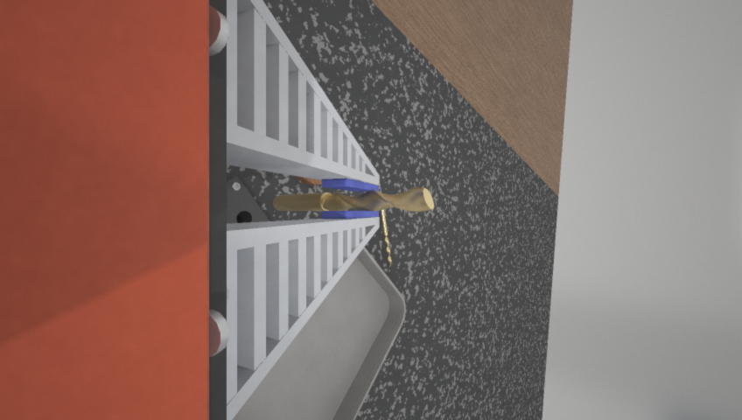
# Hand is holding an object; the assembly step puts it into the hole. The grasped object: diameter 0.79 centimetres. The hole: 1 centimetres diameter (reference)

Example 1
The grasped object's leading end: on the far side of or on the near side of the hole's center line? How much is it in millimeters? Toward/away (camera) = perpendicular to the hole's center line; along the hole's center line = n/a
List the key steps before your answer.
Leading end at x=279, y=203, hole at x=244, y=218
Gap along the axis ≈ 49.5 mm
Pushed straight in, it lands at x=239, y=203
Its miss has a component of 5.9 px to the near side
Scale that way ≈ 1.6 px/mm
Offset = 5.9 / 1.6 = 3.7 mm
Final answer: 3.7 mm to the near side
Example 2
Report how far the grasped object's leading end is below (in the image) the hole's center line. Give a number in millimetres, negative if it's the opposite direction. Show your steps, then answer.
Leading end at x=279, y=203, hole at x=244, y=218
Gap along the axis ≈ 49.5 mm
Pushed straight in, it lands at x=239, y=203
Its miss has a component of 15.1 px toward the top of the picture
Scale that way ≈ 1.6 px/mm
Offset = 15.1 / 1.6 = 9.4 mm
Final answer: -9.4
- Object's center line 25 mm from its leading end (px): x=307, y=202
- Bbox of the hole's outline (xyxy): [236, 210, 252, 226]
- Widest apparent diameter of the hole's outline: 16 px
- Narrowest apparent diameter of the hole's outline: 15 px
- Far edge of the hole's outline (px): x=252, y=218
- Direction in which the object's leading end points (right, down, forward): [-0.72, 0.00, 0.69]
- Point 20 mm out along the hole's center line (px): x=259, y=219
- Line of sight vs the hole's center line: 23 degrees
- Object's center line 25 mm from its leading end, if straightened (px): x=307, y=202
